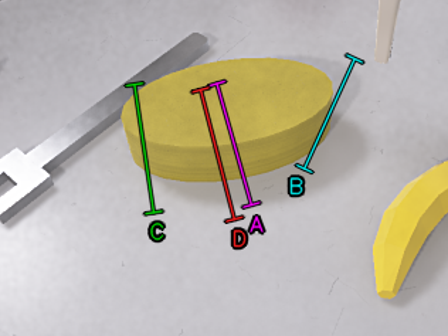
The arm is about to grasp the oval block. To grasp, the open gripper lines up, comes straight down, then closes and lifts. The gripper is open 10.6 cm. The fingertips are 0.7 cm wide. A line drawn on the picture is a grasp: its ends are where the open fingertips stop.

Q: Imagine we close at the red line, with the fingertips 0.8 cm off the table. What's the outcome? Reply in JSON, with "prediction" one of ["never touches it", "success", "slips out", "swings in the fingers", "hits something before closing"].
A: {"prediction": "success"}
